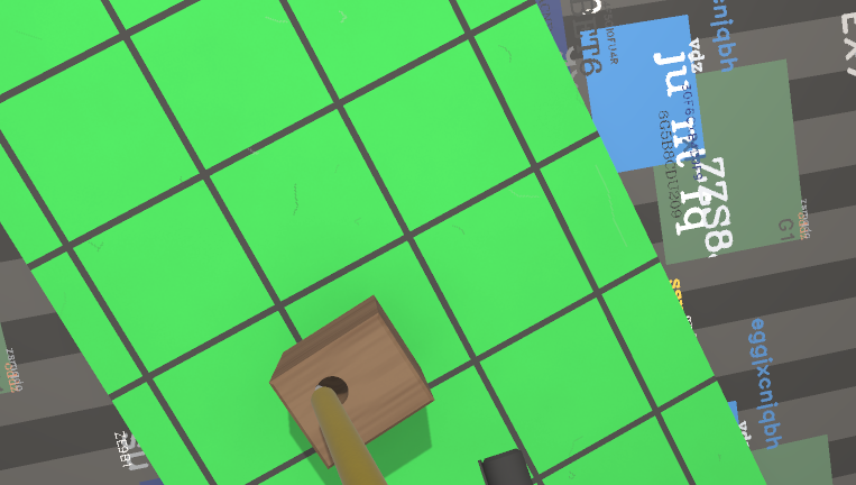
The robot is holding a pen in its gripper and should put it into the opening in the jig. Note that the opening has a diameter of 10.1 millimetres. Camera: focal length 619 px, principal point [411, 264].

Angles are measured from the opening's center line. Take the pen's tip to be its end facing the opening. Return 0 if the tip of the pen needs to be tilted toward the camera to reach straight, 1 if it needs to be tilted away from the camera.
0

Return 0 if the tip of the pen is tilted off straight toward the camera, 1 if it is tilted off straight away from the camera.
1

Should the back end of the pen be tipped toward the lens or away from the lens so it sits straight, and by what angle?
Away from the lens, 4.3°

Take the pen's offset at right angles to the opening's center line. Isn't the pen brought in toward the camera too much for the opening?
Yes

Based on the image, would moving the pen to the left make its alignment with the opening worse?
Yes

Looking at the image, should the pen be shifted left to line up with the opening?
No

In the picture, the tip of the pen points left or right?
left

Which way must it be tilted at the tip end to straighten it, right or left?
right

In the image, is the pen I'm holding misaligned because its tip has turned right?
No
